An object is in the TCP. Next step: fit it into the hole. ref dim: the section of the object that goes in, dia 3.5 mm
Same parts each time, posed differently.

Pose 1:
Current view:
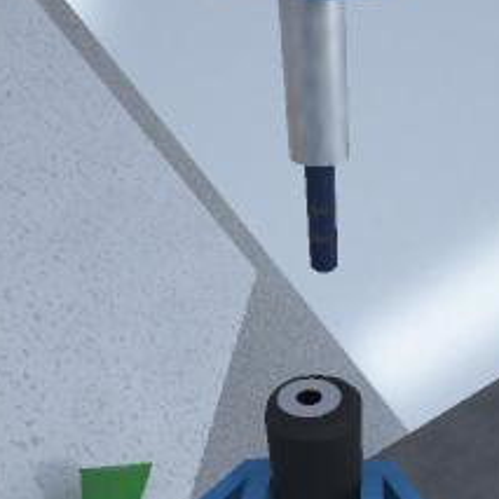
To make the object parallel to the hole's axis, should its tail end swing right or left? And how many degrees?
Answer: 0 deg

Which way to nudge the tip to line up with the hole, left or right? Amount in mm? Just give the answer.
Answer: Left, 3.1 mm

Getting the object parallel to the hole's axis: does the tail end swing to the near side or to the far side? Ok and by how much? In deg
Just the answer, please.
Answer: 0 deg

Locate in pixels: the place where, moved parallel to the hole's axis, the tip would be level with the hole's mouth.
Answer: x=330, y=402

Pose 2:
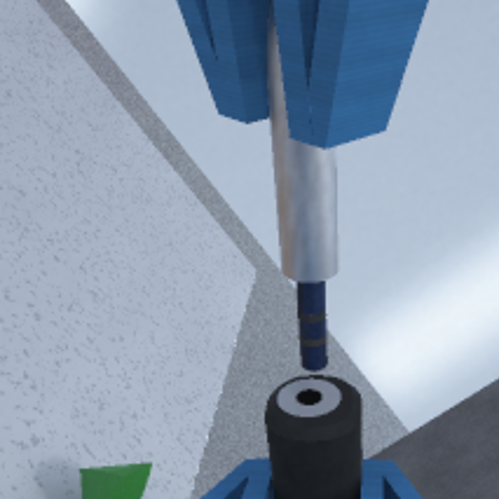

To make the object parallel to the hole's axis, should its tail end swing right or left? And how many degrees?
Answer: Left, 1 deg

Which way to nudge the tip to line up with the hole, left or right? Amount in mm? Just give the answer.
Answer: Left, 1.0 mm

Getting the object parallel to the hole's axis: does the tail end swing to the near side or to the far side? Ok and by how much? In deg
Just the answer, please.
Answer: 0 deg

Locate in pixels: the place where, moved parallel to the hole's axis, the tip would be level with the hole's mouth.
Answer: x=318, y=426

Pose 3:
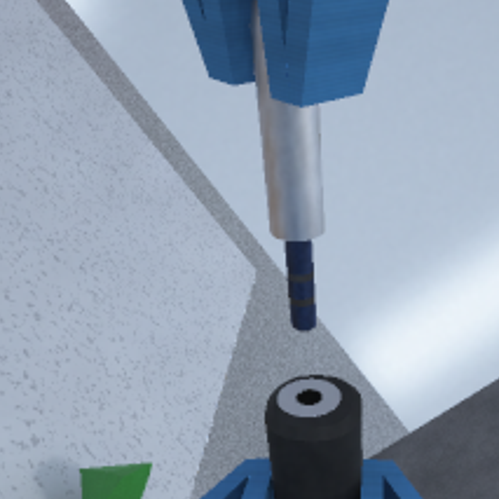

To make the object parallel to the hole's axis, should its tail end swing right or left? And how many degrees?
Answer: 0 deg

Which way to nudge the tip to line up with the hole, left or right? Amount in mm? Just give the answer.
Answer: 0.0 mm

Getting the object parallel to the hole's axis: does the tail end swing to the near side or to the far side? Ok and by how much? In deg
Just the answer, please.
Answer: 0 deg

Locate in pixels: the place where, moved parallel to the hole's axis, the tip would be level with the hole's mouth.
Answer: x=309, y=397

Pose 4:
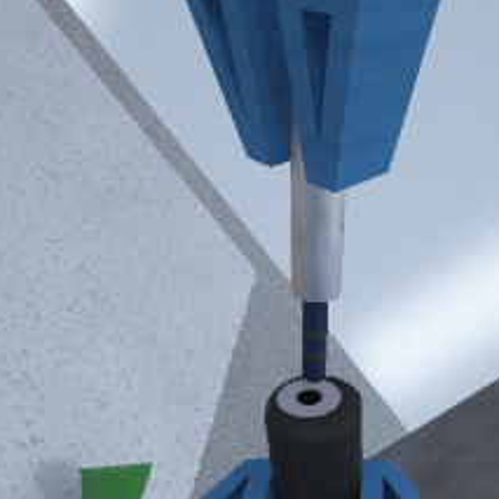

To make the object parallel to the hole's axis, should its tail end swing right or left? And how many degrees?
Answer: Left, 4 deg

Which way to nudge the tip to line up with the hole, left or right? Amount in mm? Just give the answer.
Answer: Left, 0.8 mm

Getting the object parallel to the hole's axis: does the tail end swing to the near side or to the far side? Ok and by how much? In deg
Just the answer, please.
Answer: Near side, 2 deg

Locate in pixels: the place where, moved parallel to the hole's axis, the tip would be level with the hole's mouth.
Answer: x=314, y=394

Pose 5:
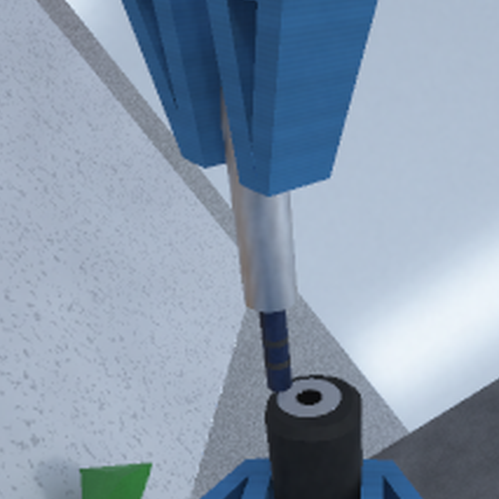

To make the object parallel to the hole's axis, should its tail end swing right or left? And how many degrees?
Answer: 0 deg

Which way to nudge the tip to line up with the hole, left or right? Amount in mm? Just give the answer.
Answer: Right, 4.0 mm

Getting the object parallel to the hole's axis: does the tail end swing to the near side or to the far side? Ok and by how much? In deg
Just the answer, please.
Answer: 0 deg

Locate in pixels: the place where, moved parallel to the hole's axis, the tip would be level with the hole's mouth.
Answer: x=282, y=411

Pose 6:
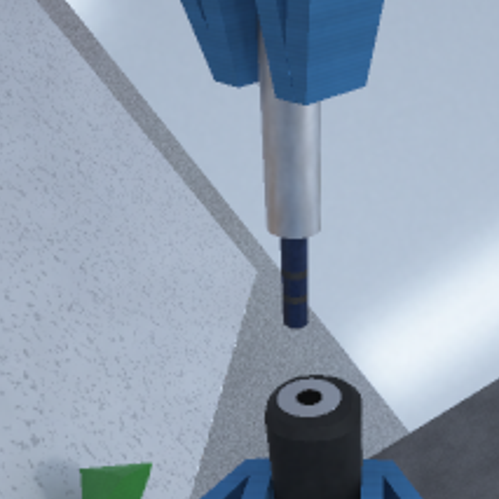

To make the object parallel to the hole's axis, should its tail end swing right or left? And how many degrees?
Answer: Left, 3 deg

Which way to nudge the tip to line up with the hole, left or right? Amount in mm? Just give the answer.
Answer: Right, 1.1 mm

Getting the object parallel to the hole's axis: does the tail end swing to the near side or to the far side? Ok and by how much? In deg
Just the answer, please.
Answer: 0 deg

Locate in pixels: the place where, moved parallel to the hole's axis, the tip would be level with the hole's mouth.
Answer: x=301, y=394

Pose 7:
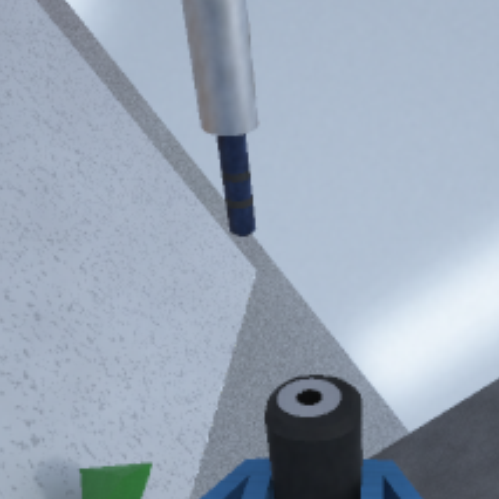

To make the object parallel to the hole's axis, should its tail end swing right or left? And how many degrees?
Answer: 0 deg

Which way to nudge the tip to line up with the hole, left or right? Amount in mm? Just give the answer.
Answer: Right, 6.9 mm

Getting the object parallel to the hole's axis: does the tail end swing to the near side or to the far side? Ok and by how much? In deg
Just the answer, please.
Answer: Far side, 5 deg

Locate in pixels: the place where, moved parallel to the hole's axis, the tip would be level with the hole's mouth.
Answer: x=260, y=376

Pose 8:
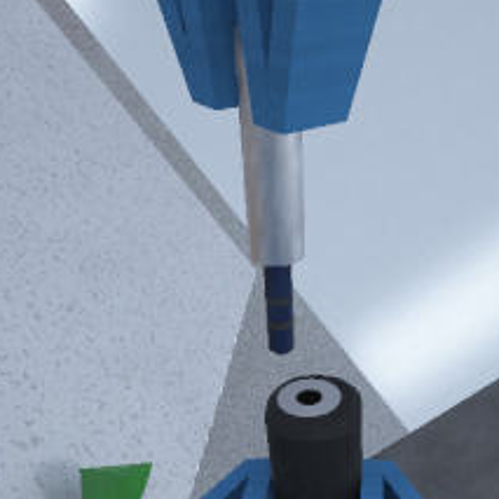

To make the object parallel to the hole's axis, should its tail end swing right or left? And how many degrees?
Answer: Left, 2 deg

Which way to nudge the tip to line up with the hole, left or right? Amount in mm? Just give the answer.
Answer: Right, 3.3 mm

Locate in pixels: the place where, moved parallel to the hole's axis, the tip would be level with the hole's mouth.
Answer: x=287, y=408
